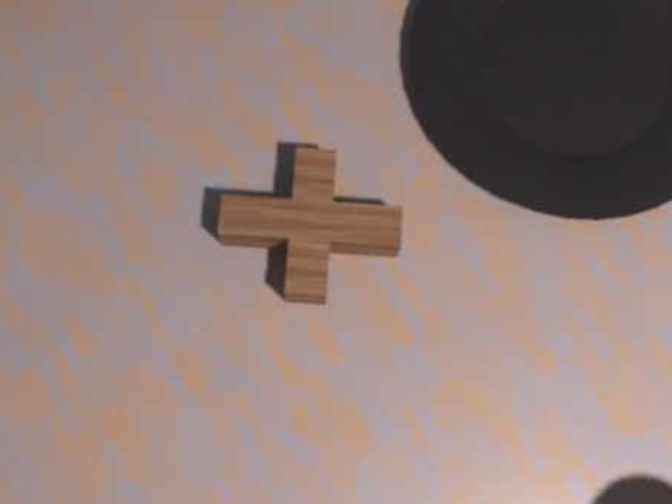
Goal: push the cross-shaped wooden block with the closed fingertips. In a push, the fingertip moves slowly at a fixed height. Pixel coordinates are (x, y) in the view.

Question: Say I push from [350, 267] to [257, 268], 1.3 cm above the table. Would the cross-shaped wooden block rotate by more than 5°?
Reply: Yes
